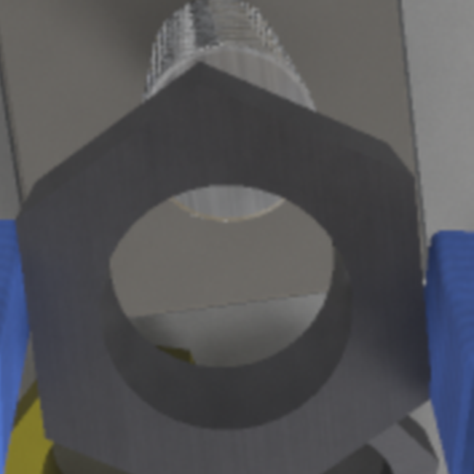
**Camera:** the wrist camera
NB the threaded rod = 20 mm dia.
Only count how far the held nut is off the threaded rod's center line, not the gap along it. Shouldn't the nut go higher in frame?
Yes

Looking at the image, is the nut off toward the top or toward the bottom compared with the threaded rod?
It's off toward the bottom of the image.

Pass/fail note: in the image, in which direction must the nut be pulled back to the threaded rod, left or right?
Right

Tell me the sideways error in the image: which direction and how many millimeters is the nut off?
Left, 1.3 mm

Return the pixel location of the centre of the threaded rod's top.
(228, 135)

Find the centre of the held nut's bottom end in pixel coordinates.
(221, 260)

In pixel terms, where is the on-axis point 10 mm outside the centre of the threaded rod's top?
(231, 150)

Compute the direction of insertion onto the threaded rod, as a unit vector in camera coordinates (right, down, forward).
[0.02, -0.21, 0.98]

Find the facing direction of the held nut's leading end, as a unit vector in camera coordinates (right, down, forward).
[0.01, -0.20, 0.98]

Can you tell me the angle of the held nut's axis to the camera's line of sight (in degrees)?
14°

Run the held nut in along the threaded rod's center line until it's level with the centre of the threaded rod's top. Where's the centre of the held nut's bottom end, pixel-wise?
(216, 203)
